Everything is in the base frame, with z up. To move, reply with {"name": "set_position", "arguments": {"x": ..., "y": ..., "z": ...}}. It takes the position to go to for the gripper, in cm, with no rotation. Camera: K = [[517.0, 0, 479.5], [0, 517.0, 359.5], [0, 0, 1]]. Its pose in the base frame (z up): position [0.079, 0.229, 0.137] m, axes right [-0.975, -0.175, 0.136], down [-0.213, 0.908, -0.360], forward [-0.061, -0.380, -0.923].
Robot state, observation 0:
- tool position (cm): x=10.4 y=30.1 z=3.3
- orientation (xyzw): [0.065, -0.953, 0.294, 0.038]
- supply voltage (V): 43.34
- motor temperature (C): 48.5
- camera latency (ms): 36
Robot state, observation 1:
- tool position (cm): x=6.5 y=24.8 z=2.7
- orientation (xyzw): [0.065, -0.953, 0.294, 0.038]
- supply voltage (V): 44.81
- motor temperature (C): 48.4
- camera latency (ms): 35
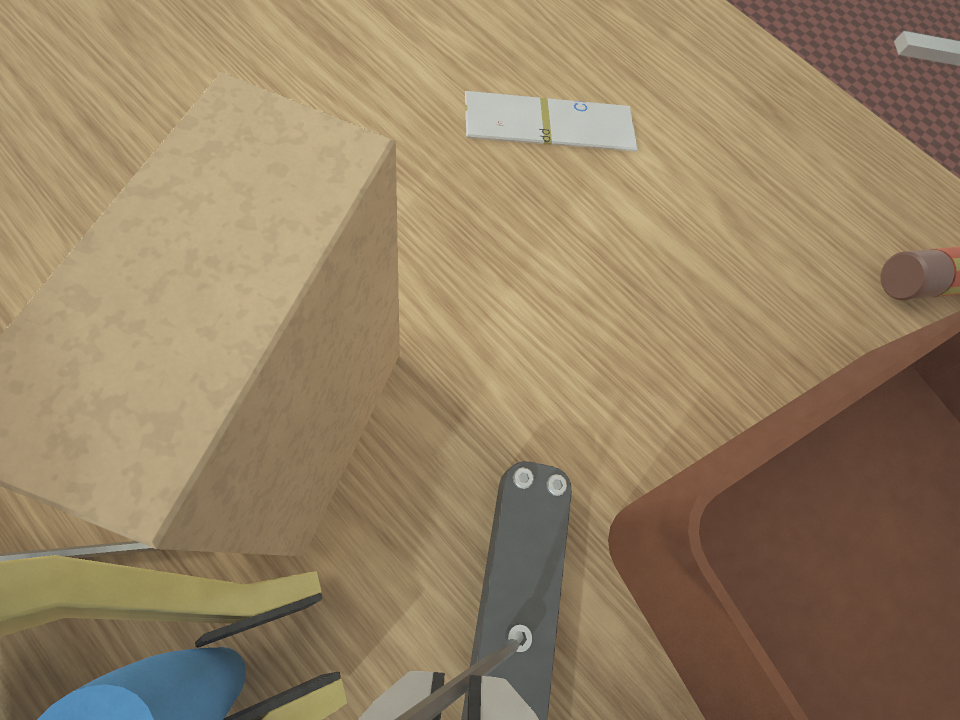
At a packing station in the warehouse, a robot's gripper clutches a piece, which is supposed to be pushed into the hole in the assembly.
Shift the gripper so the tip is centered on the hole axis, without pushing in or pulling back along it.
{"name": "set_position", "arguments": {"x": 6.3, "y": 24.7, "z": 2.7}}

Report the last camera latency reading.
35 ms

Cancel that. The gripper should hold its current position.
{"name": "set_position", "arguments": {"x": 6.5, "y": 24.8, "z": 2.7}}
